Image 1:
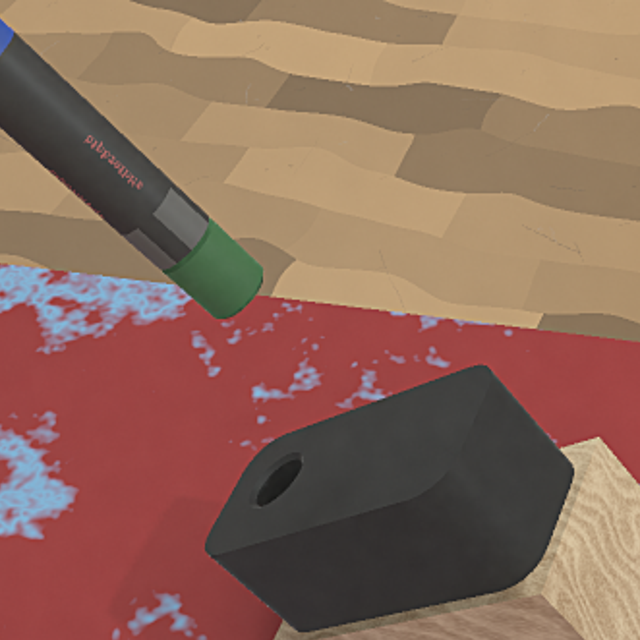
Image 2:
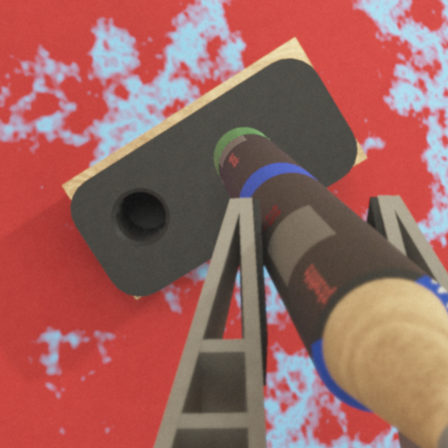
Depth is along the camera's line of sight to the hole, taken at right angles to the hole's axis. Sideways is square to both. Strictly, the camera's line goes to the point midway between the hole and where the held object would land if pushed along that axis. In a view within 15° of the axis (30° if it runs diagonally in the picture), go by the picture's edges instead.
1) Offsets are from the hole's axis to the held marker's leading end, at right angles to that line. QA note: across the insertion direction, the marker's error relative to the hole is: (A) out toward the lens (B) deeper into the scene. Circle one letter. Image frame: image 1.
A
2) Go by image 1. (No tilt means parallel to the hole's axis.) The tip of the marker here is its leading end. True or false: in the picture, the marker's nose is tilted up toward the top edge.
True
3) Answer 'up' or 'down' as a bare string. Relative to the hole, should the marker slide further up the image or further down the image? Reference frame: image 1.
down
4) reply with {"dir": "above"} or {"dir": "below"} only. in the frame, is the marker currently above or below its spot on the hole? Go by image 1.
{"dir": "above"}
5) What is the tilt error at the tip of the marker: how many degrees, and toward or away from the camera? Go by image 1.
5° away from the camera
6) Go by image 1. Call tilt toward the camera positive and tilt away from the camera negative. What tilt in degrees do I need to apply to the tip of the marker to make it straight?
+5°
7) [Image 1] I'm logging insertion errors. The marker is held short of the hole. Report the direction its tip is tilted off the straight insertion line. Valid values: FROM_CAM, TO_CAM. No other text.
FROM_CAM
